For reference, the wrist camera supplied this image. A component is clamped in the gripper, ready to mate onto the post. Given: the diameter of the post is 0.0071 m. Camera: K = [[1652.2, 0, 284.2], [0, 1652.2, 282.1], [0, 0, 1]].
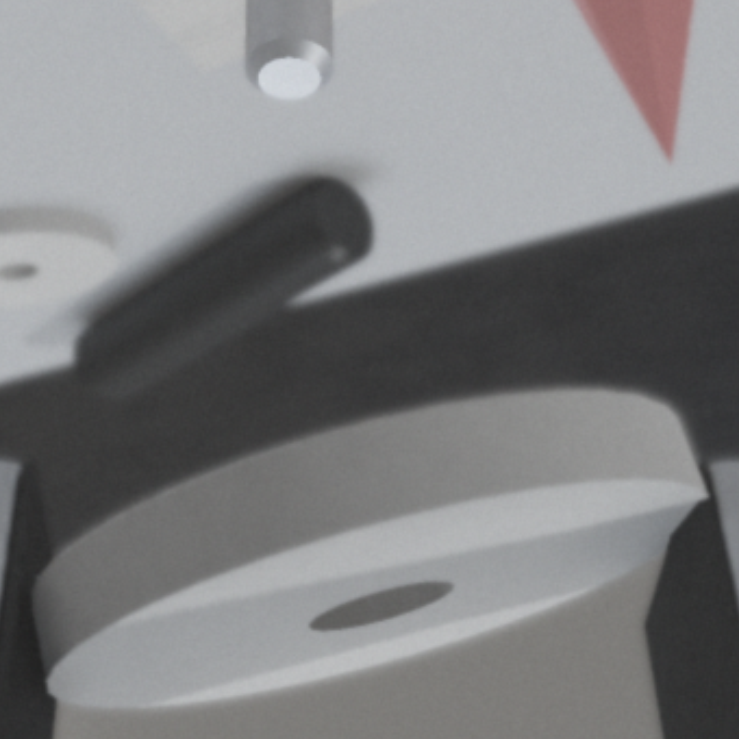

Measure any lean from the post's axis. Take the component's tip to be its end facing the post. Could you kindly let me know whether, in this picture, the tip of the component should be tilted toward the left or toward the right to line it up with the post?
The tip should be tilted toward the right.

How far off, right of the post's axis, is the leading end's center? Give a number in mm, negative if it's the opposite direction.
4.4

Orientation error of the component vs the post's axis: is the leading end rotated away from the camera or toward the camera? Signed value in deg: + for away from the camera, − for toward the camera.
-11

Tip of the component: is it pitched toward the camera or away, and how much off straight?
Toward, 11°

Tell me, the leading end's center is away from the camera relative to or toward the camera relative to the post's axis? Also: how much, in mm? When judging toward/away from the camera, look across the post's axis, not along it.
Toward, 1.3 mm

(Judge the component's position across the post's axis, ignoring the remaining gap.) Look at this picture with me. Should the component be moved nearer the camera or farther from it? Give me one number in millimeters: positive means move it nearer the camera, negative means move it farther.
-1.3 mm

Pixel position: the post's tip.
(289,78)

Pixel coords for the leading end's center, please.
(357,523)

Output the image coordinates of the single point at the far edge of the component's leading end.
(340,598)

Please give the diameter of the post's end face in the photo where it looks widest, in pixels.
62 px

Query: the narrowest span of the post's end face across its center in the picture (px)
41 px

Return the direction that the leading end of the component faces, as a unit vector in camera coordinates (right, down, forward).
[-0.25, -0.89, 0.38]

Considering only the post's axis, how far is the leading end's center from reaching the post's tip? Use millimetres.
39.4 mm

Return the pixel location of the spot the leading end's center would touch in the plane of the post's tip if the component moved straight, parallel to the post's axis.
(345,66)
